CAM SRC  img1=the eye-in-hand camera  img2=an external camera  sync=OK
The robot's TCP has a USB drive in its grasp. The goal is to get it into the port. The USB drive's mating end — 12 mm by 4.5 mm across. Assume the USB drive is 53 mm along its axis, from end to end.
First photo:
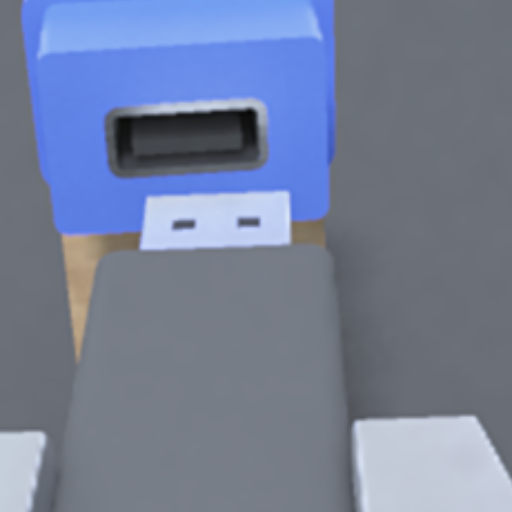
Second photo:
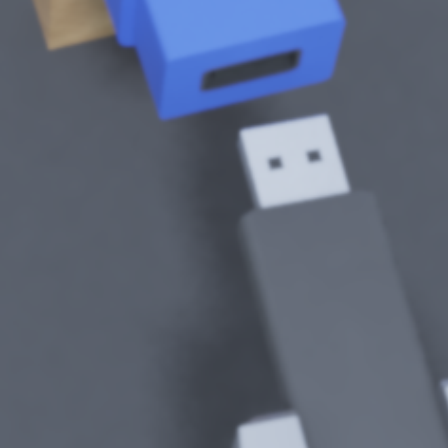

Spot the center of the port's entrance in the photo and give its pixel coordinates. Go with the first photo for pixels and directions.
[187, 138]
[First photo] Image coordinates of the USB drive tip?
[219, 216]
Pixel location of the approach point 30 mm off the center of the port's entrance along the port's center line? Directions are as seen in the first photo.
[198, 302]
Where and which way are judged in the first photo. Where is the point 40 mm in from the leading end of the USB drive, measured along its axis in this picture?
[206, 498]
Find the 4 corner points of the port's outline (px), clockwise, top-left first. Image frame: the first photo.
[111, 115], [257, 106], [260, 161], [117, 171]
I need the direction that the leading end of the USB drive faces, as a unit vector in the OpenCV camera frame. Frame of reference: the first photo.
[0.00, -0.54, 0.84]
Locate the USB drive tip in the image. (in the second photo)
[281, 129]
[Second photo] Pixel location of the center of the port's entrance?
[250, 70]
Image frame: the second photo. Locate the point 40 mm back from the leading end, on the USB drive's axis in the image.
[362, 409]
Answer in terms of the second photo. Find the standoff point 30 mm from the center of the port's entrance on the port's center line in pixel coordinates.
[323, 269]
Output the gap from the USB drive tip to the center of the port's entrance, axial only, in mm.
7.7 mm
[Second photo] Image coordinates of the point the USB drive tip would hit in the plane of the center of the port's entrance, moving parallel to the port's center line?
[264, 80]
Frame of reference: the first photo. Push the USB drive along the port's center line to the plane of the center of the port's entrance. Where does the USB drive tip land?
[215, 179]
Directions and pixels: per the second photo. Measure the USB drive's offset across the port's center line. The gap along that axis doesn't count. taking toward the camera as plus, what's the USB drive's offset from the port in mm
-4.5 mm
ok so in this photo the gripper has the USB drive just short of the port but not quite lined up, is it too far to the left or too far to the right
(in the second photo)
too far to the right
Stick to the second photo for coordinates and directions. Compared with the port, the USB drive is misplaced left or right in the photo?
Right
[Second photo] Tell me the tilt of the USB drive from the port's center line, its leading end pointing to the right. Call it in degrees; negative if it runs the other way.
+3.9
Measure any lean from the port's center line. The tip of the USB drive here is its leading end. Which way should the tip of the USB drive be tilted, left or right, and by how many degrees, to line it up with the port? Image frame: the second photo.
Left, 3.9 degrees
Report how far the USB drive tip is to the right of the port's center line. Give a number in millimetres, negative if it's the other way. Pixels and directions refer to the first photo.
+2.2
